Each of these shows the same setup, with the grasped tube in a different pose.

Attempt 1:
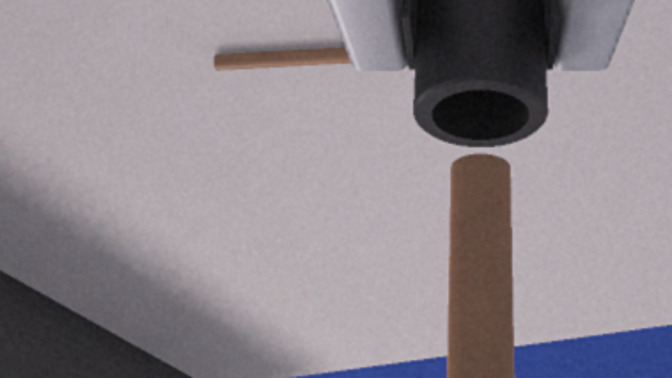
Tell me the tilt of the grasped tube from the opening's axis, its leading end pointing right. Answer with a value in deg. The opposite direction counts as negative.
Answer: 0

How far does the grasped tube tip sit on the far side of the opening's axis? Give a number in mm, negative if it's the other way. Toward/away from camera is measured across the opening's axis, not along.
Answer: 0.0

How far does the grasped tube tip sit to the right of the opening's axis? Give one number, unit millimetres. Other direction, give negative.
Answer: 0.0

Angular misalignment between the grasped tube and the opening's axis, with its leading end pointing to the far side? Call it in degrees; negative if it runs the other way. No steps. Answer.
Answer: 0

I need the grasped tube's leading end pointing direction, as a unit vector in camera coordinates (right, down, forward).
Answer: [0.00, -0.85, 0.53]

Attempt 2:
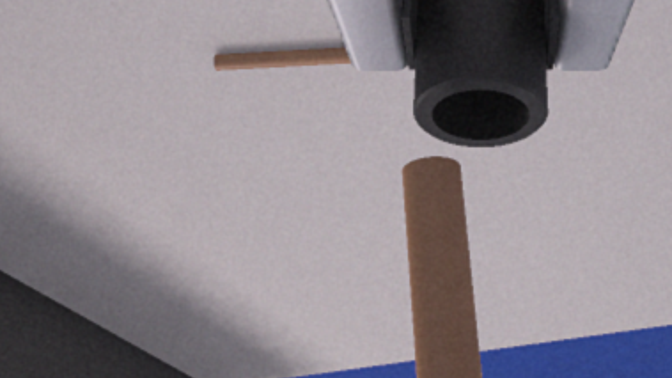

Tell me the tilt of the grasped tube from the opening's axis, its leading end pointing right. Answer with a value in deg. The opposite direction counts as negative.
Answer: -6

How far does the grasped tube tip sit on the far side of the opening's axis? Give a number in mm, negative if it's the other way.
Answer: 2.4

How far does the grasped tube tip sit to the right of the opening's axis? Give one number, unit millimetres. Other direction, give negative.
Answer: -6.5

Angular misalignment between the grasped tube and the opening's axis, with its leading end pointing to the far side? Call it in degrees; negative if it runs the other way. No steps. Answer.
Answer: -4

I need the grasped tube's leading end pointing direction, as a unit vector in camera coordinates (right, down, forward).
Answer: [-0.10, -0.88, 0.47]

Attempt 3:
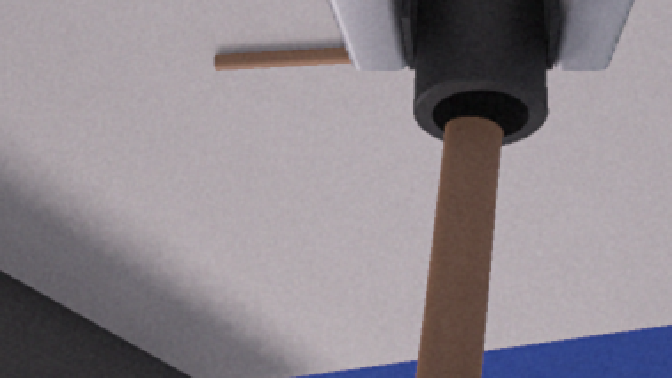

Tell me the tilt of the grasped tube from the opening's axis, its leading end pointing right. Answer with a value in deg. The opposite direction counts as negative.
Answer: 5

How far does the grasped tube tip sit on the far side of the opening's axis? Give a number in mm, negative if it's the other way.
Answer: 2.8

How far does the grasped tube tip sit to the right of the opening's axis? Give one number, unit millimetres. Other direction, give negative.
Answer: -0.9

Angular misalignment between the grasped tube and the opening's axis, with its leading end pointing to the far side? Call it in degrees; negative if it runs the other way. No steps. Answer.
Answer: -2

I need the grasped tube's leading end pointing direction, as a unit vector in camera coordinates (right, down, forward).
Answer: [0.09, -0.86, 0.50]

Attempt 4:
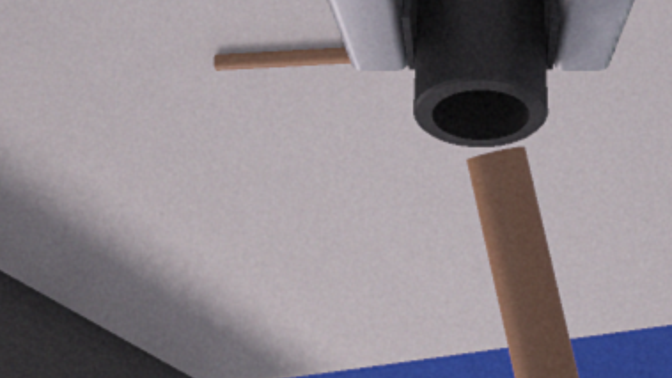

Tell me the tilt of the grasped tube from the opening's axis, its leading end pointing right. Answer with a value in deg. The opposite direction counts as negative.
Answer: -13

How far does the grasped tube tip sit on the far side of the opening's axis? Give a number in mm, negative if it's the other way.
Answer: -1.3

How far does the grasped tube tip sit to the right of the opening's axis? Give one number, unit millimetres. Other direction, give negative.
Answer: 2.0

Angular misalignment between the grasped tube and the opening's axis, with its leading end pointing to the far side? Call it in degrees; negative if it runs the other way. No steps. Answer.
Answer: -24

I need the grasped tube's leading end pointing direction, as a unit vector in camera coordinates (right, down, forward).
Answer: [-0.22, -0.96, 0.15]

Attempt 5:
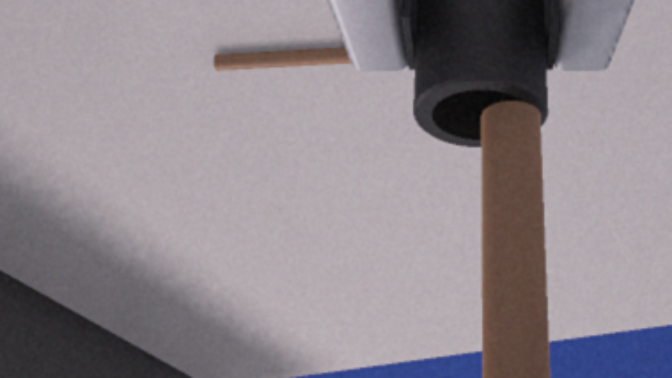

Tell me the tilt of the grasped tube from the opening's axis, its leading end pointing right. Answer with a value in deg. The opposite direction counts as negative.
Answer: 0

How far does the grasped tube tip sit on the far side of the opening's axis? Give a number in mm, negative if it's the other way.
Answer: -1.2

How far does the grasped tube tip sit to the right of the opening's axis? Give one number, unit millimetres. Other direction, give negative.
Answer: 4.1

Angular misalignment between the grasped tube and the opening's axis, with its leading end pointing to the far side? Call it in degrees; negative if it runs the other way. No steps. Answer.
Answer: 0

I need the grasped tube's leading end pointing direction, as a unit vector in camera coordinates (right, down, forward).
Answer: [0.00, -0.85, 0.53]

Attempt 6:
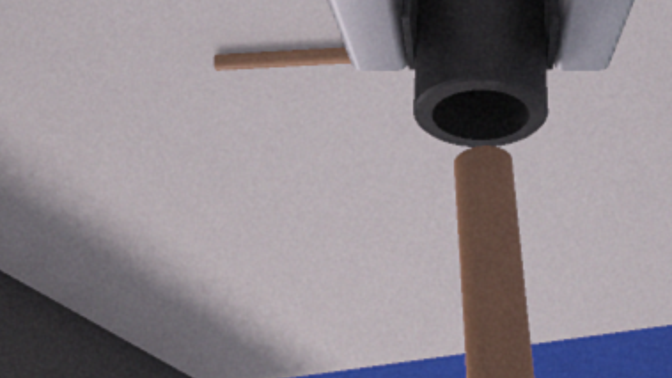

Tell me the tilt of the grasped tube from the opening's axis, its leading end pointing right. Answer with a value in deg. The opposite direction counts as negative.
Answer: -4

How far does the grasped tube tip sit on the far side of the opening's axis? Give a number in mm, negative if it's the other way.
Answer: 2.1

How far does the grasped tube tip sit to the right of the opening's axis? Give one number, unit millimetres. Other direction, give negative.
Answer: 0.3

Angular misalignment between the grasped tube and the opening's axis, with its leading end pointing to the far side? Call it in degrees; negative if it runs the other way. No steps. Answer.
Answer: 3

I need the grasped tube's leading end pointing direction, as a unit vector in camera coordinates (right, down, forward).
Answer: [-0.07, -0.81, 0.58]

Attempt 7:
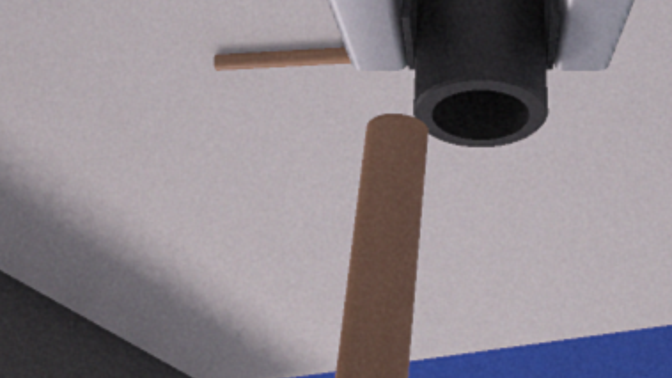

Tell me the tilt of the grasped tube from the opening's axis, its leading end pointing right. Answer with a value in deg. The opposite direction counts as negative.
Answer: 2

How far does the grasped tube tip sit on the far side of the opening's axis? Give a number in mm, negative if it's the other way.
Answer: -6.1

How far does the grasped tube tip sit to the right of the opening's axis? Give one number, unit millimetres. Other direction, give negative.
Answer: -10.8

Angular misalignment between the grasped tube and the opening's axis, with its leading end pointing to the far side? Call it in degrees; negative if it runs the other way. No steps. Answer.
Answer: 2

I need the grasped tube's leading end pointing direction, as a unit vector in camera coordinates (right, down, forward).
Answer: [0.04, -0.83, 0.56]
